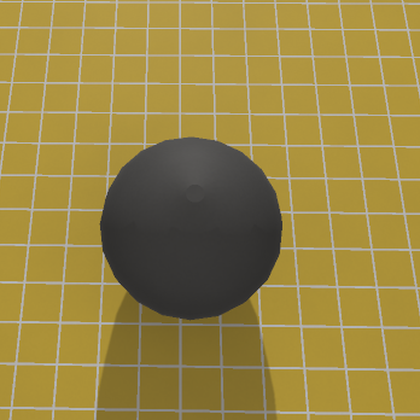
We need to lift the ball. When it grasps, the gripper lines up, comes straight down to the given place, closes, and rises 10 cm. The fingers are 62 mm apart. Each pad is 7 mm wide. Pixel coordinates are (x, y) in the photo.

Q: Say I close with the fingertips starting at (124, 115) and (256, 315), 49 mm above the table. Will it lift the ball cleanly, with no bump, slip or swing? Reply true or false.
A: false
